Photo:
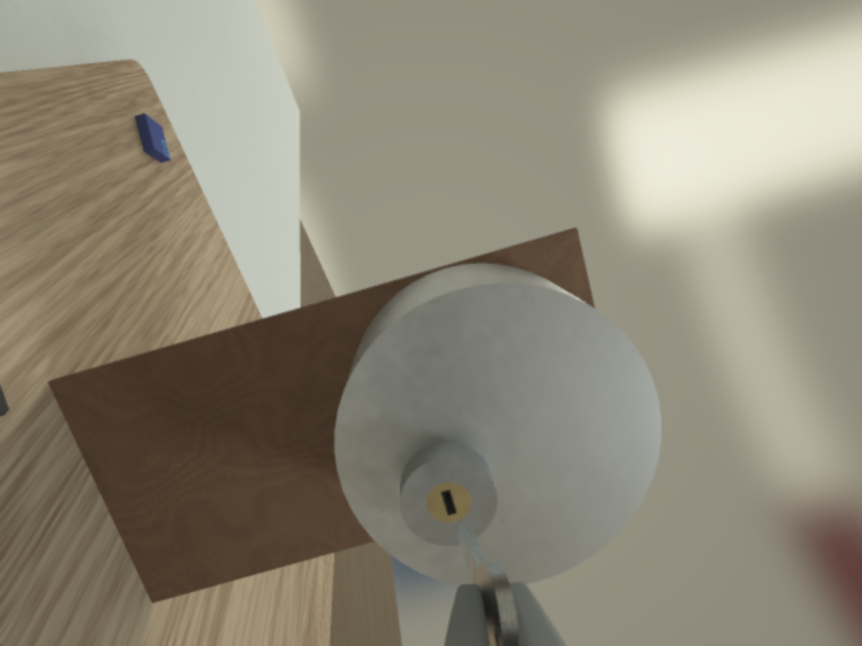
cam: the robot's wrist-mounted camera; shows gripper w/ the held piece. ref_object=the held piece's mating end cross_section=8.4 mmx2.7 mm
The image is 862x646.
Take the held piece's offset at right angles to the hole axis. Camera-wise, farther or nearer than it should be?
Farther

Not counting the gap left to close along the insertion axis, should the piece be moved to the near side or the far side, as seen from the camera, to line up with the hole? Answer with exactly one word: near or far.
near

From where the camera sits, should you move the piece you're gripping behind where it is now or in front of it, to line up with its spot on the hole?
In front

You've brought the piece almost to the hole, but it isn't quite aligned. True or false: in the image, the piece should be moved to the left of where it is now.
True

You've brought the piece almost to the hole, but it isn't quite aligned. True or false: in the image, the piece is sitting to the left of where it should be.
False

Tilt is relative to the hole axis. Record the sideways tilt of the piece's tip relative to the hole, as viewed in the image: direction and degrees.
Left, 7°

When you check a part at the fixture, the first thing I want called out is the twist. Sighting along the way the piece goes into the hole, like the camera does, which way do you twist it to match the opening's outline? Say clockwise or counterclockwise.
counterclockwise

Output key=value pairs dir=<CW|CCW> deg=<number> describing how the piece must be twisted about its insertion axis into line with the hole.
dir=CCW deg=16
